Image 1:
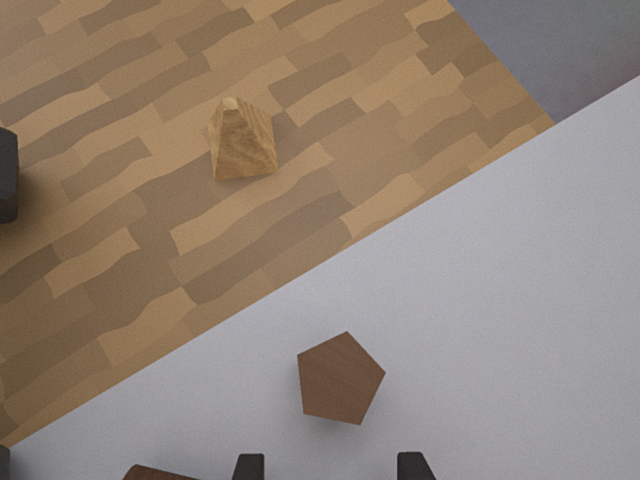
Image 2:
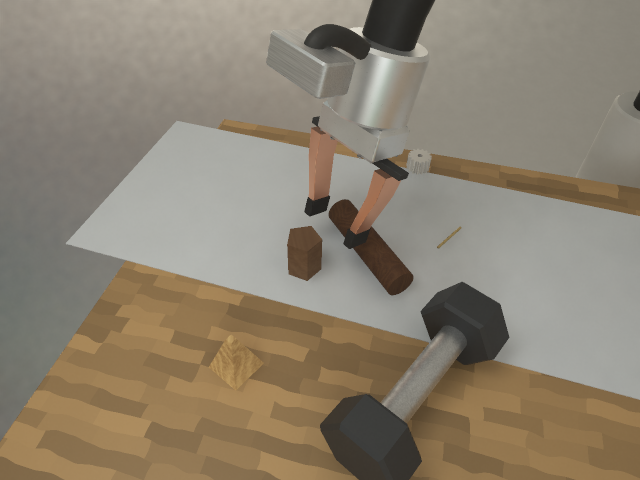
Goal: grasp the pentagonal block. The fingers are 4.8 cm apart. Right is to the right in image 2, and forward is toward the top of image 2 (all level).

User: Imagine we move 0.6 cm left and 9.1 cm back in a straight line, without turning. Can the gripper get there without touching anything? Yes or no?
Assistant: No
